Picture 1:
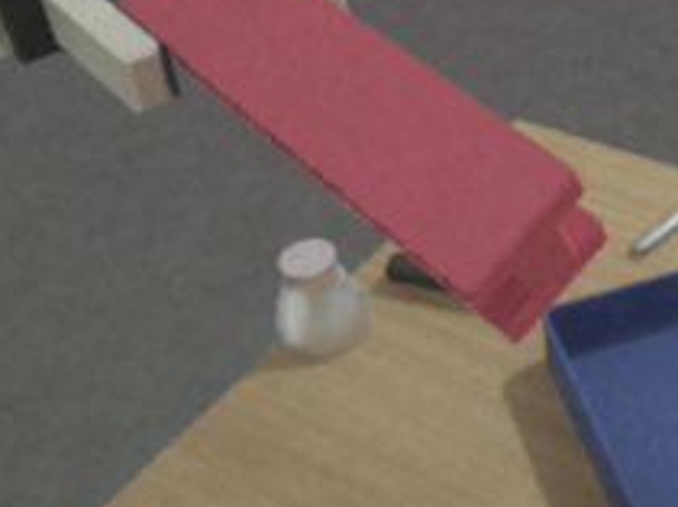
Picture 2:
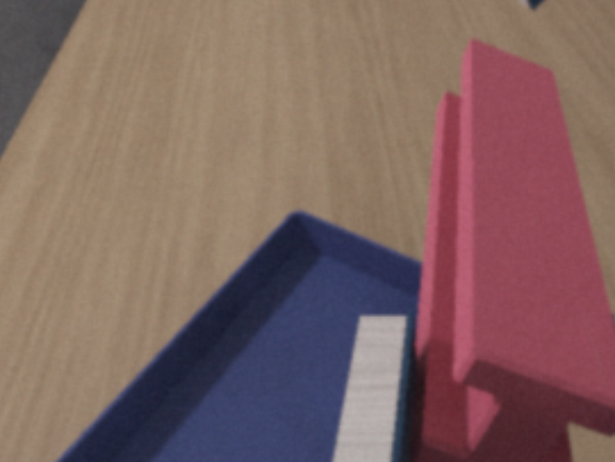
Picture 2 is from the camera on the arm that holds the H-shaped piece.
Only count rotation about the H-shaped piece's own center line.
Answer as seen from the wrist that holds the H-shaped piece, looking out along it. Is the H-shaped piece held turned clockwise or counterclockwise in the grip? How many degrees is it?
Clockwise, 25 degrees
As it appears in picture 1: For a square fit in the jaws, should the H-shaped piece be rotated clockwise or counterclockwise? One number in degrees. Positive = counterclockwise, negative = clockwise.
-25
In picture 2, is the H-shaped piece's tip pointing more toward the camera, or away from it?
Away
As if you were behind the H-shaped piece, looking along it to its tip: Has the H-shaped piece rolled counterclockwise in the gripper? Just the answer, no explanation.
No
